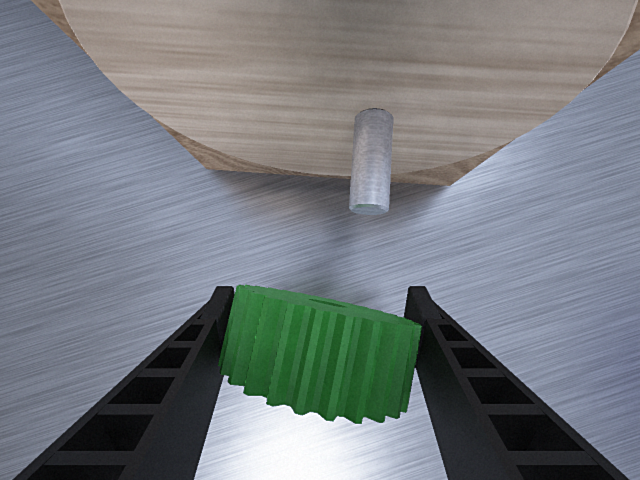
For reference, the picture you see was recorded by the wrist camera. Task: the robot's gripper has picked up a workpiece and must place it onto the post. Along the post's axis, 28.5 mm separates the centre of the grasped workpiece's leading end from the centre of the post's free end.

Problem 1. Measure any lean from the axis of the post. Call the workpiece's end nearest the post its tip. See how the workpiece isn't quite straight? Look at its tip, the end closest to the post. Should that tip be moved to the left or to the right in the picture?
Left
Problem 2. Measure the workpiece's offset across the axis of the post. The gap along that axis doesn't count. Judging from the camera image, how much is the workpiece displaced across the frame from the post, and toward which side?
10 mm toward the left
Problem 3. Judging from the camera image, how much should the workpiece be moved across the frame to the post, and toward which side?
10 mm toward the right
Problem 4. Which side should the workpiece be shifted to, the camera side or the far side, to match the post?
The camera side, 6 mm.
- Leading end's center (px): (328, 303)
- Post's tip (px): (368, 211)
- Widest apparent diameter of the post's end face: 35 px
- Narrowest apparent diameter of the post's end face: 8 px
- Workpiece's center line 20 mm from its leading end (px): (315, 368)
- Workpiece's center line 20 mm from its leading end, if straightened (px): (323, 369)
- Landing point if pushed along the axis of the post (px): (334, 213)
